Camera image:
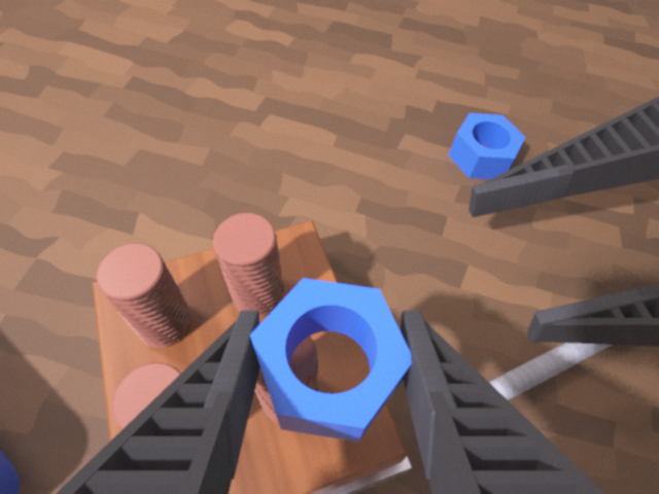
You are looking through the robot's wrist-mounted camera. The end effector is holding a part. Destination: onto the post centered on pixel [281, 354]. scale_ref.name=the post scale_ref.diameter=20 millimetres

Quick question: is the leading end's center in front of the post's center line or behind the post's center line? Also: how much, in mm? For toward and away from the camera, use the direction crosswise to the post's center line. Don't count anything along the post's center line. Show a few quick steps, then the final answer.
Leading end at (329, 369), post at (281, 354)
Gap along the axis ≈ 6.6 mm
Pushed straight on, it lands at (329, 377)
Its miss has a component of 28.4 px toward the viewer
Scale that way ≈ 3.65 px/mm
Offset = 28.4 / 3.65 = 7.8 mm
=> 7.8 mm in front
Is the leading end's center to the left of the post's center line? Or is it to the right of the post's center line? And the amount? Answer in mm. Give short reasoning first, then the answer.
Leading end at (329, 369), post at (281, 354)
Gap along the axis ≈ 6.6 mm
Pushed straight on, it lands at (329, 377)
Its miss has a component of 45.7 px to the right
Scale that way ≈ 3.76 px/mm
Offset = 45.7 / 3.76 = 12.2 mm
=> 12.2 mm right
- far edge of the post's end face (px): (278, 323)
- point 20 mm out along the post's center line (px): (275, 325)
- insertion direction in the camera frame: [-0.01, 0.54, 0.84]
